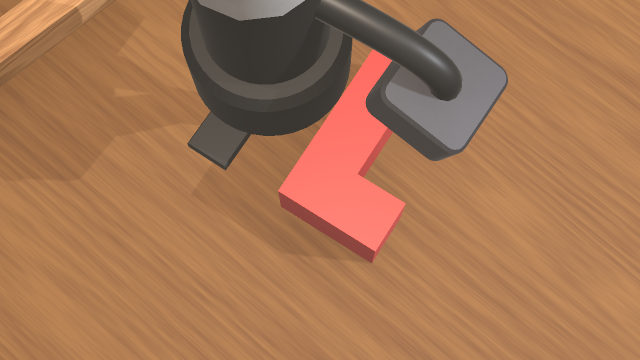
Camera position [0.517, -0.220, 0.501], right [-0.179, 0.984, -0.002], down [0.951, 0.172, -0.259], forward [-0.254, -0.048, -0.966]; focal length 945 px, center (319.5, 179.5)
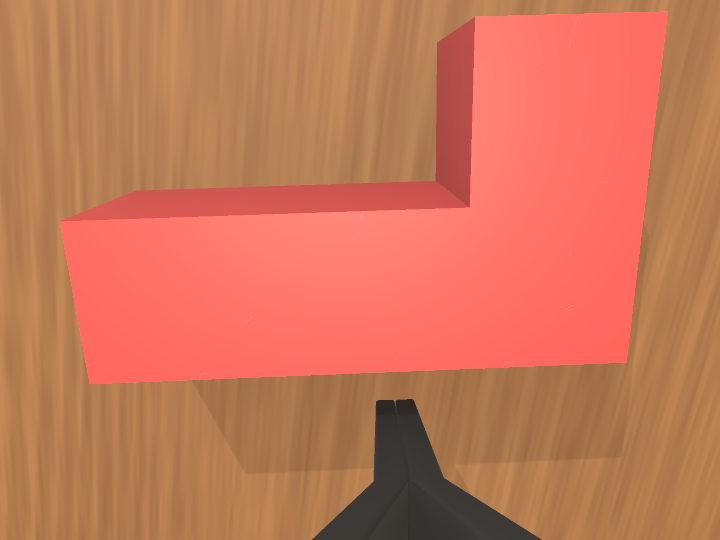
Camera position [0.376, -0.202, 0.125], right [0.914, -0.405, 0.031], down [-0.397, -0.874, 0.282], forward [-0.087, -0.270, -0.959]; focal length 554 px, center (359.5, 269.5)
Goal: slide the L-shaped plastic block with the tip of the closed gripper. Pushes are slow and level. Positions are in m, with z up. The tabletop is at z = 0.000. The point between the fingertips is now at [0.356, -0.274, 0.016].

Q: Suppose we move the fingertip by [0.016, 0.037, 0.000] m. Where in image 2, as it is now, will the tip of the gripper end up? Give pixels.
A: [395, 274]

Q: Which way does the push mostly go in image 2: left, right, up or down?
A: up

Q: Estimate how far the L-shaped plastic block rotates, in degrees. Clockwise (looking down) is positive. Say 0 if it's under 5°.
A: 0

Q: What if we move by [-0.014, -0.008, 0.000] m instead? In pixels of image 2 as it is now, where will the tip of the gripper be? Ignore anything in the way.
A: [352, 494]

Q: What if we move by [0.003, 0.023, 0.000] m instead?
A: [367, 353]
